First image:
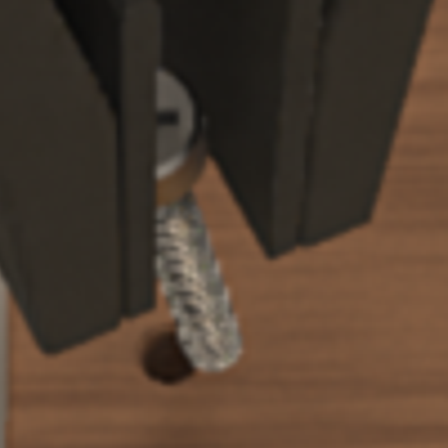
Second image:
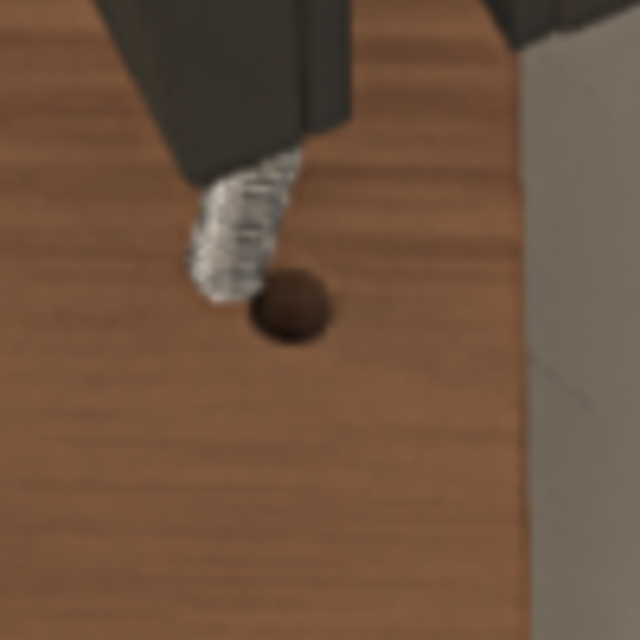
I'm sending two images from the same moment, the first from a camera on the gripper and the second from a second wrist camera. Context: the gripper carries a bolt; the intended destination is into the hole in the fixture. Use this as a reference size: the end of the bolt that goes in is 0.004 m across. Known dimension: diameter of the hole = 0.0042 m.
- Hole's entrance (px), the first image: [168, 355]
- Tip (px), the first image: [214, 346]
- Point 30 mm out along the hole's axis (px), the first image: [146, 136]
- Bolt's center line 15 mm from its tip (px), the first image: [182, 256]
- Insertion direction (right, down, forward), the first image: [0.04, 0.30, 0.95]
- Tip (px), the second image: [225, 268]
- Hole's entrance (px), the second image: [291, 302]
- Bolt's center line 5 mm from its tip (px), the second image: [239, 214]
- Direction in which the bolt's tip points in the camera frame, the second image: [-0.17, 0.40, 0.90]
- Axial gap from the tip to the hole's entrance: 0.0023 m
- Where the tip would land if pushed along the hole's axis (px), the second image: [224, 290]
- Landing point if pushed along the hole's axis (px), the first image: [215, 361]
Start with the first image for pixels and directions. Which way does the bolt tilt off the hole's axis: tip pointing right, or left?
Right
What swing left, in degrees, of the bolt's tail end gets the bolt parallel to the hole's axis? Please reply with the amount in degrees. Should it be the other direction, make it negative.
-6
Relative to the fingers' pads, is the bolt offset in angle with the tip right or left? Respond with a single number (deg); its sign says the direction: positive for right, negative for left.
10
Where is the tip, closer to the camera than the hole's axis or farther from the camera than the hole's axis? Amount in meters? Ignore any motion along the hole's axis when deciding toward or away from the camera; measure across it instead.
0.0008 m closer
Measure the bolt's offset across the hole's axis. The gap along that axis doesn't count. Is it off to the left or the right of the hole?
right
